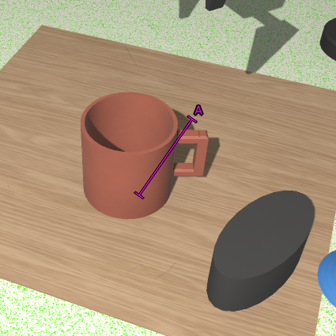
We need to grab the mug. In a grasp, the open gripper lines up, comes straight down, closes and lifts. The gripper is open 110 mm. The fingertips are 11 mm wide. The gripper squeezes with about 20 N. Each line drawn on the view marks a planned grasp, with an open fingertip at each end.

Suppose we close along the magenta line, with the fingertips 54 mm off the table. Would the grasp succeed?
Yes.
